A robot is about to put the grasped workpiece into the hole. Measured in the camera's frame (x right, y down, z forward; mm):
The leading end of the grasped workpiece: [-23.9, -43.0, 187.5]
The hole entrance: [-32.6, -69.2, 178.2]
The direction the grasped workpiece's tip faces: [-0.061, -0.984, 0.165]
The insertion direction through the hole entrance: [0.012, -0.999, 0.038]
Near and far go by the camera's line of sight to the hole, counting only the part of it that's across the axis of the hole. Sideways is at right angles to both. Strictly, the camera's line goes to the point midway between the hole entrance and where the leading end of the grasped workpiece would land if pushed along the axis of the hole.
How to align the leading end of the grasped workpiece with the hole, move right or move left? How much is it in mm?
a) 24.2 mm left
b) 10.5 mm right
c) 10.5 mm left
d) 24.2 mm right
c
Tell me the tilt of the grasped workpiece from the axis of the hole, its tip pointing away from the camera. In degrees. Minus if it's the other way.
8
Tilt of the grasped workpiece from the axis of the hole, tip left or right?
Left
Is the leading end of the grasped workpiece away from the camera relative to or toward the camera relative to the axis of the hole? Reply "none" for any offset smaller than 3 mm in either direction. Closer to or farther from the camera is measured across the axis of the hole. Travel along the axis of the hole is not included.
Away
